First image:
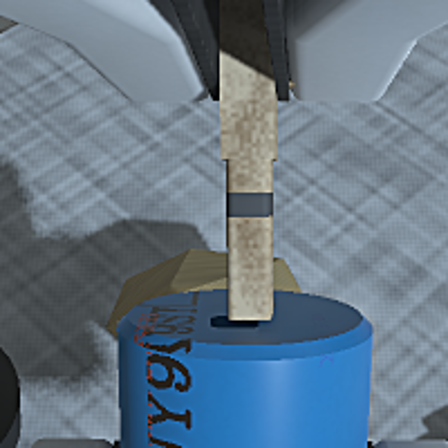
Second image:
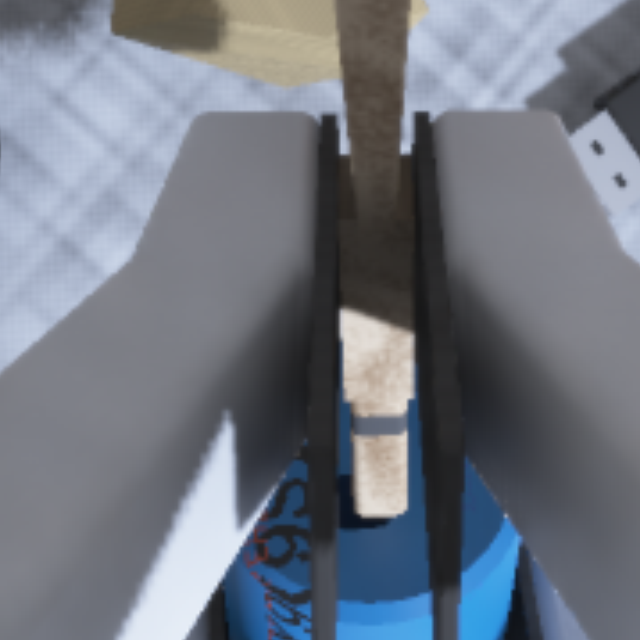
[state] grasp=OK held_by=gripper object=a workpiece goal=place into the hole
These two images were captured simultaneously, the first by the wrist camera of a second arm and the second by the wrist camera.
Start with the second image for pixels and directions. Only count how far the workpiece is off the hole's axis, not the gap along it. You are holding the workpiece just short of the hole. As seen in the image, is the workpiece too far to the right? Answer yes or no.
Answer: Yes

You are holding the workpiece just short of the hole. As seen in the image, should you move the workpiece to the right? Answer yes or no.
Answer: No

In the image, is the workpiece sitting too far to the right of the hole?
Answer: Yes

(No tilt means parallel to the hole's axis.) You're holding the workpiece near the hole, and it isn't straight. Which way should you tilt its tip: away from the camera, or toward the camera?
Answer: away

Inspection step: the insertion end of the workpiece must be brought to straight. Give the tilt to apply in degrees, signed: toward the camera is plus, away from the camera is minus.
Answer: -6.1°

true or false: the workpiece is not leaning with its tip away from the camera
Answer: true

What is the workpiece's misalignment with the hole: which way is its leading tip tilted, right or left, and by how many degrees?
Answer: Right, 1.6 degrees
